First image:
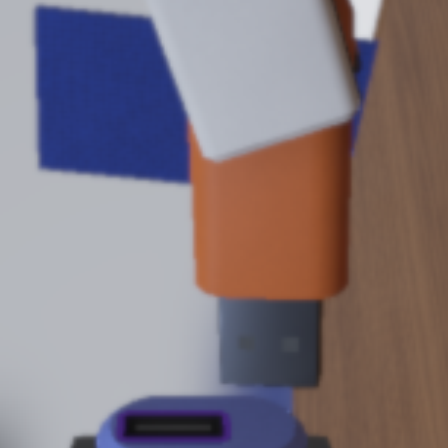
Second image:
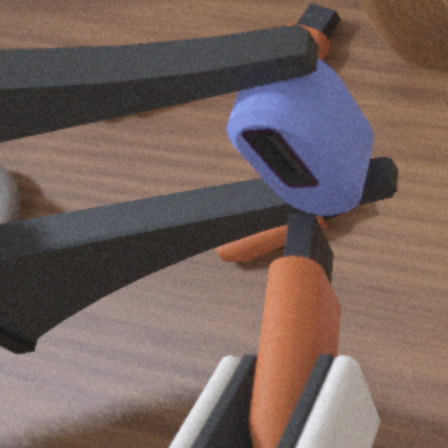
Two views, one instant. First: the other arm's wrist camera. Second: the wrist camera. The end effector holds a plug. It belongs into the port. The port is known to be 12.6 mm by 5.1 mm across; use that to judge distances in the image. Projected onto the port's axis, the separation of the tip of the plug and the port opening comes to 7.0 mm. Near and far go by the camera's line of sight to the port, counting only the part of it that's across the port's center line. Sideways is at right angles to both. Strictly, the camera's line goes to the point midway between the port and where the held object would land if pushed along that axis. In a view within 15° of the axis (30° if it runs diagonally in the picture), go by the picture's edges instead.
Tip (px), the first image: (271, 379)
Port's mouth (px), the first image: (173, 426)
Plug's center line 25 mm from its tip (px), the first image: (270, 177)
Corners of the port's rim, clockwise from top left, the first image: (124, 415), (222, 415), (223, 438), (123, 438)
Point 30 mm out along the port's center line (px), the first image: (172, 207)
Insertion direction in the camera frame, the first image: [0.00, 0.80, 0.60]
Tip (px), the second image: (312, 234)
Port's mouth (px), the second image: (281, 159)
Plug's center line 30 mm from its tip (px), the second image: (298, 373)
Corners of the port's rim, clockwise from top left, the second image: (246, 134), (273, 132), (314, 182), (289, 184)
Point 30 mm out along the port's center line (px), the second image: (239, 307)
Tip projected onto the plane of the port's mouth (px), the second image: (319, 203)
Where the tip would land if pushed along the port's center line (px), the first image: (268, 425)
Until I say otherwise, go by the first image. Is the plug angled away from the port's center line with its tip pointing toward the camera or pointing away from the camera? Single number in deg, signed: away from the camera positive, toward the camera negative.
-10
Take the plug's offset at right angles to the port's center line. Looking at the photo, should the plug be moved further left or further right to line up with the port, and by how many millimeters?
Further left, 12.0 mm
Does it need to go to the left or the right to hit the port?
left
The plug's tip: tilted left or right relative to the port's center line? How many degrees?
Right, 3°
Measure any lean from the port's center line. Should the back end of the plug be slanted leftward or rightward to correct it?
It should be slanted rightward.
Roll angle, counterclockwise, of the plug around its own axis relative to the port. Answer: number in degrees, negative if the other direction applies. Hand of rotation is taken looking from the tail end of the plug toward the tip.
-13
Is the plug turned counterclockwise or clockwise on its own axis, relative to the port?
Clockwise
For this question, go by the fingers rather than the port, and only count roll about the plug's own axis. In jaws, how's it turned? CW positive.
+5°
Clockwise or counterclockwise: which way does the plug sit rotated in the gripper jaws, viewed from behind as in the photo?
Clockwise
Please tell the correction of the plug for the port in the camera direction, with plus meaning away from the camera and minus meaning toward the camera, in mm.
-0.8 mm
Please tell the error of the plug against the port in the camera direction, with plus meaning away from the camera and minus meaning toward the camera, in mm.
+0.8 mm
